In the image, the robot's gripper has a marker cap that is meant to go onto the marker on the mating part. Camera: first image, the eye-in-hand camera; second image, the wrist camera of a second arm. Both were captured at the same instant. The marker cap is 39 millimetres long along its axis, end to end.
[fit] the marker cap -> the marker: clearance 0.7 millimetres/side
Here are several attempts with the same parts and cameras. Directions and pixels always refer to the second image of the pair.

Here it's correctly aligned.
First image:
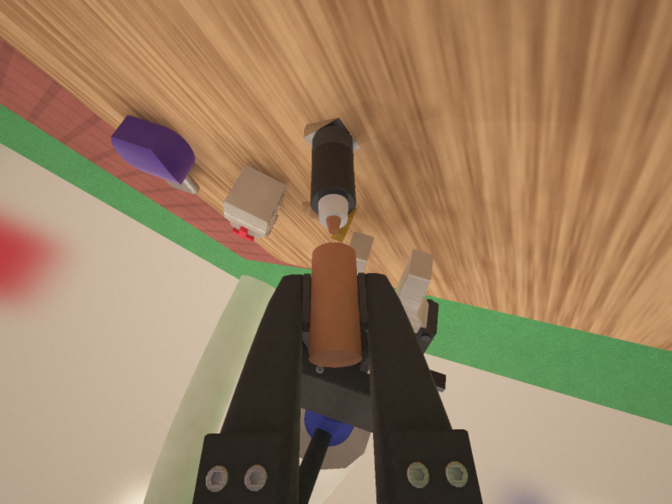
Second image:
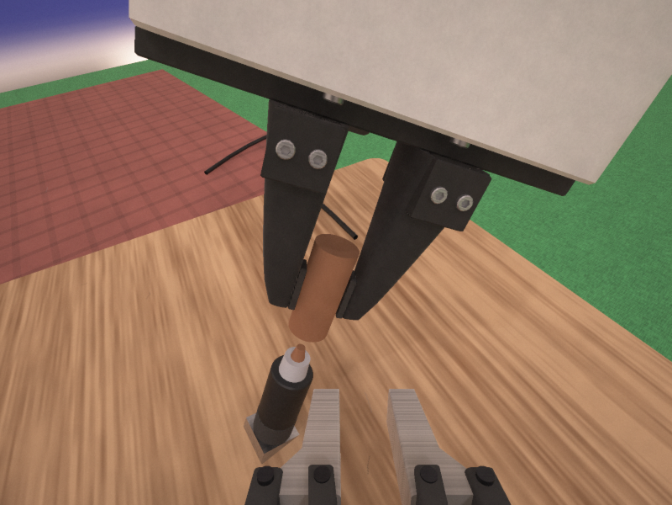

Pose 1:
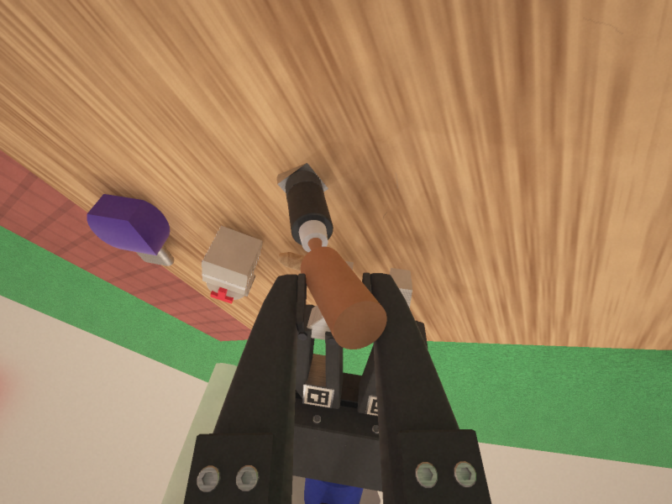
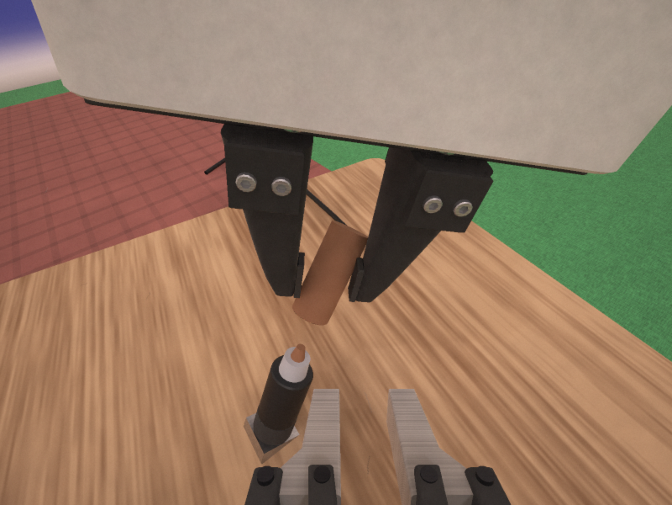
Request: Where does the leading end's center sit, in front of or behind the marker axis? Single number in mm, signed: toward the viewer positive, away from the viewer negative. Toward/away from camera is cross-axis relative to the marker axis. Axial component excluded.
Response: -4.6
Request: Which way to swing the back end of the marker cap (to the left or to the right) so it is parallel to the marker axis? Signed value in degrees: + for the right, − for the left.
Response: -6
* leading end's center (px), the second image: [310, 314]
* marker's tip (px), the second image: [301, 347]
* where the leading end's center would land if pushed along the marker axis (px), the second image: [301, 339]
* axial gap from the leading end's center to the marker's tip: 13.9 mm

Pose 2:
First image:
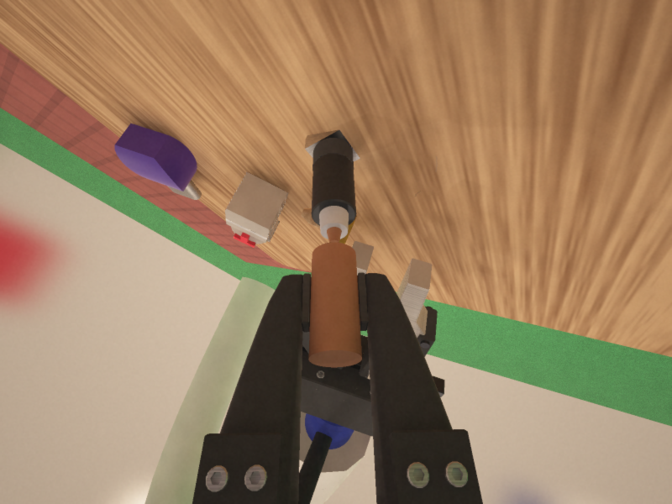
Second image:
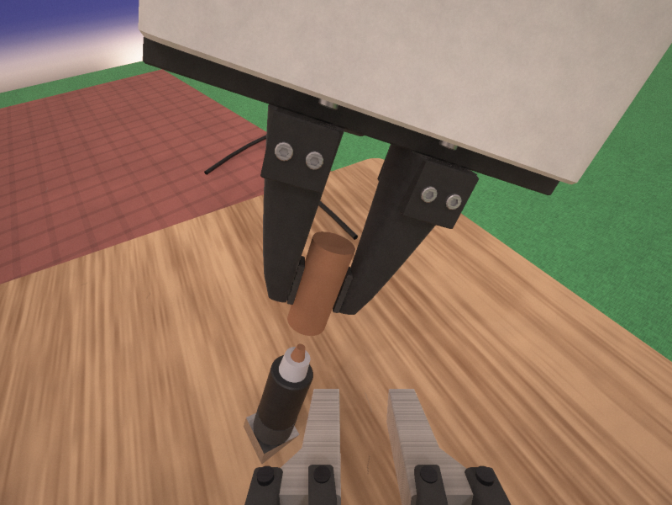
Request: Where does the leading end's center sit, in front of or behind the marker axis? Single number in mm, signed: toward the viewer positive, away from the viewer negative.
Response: -4.8
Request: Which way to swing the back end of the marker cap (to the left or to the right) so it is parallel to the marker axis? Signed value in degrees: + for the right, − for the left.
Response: 0
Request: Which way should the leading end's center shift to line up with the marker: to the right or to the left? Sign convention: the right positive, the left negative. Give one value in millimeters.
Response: 1.5
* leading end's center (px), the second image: [306, 322]
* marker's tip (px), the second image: [301, 347]
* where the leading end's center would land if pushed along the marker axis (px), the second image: [300, 338]
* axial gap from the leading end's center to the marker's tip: 9.3 mm

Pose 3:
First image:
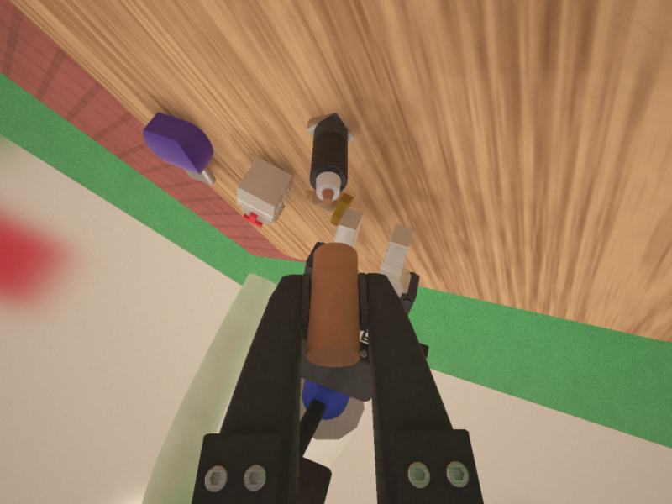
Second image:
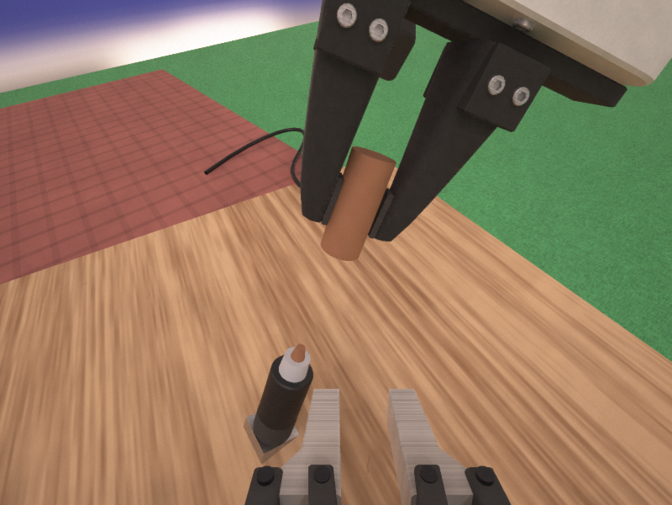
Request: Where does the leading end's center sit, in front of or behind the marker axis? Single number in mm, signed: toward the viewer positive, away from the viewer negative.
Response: -13.7
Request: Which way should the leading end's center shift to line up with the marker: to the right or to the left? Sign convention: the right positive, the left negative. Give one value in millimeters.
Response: -1.3
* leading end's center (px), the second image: [339, 250]
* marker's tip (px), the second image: [301, 347]
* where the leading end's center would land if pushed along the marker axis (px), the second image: [311, 327]
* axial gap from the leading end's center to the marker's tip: 41.5 mm

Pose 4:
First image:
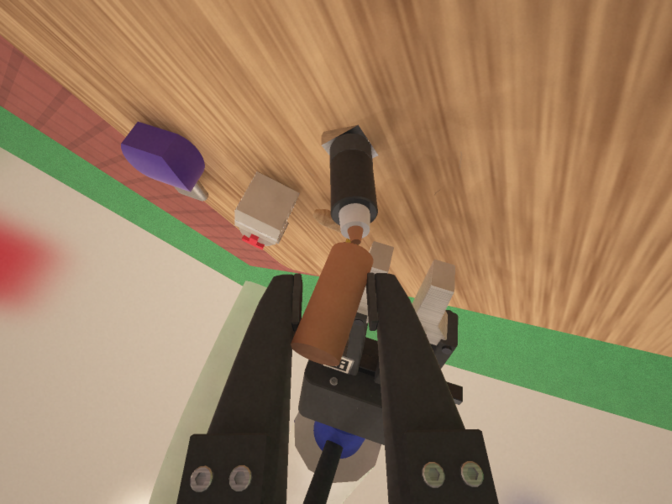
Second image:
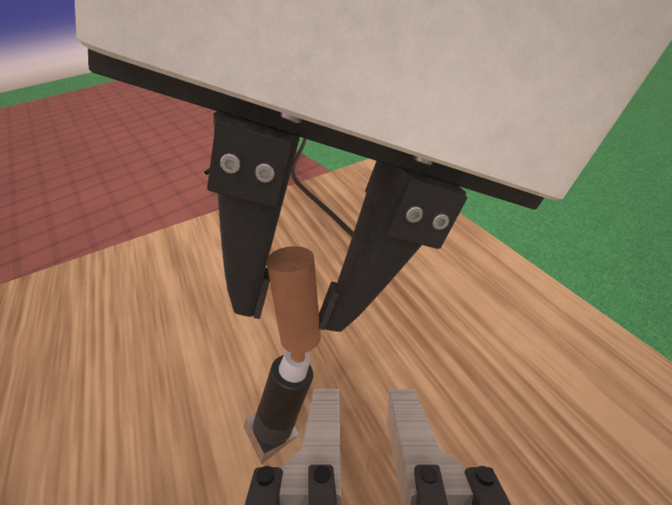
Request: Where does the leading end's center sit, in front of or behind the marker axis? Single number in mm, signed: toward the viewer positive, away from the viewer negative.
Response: 1.1
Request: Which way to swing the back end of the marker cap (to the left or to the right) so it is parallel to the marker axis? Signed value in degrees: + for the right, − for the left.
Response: 19
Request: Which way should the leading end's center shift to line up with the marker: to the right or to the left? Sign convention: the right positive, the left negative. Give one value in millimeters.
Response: 1.3
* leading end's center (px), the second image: [300, 338]
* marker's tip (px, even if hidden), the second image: [301, 347]
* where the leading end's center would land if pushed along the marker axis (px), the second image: [297, 348]
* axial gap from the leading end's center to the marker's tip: 5.5 mm
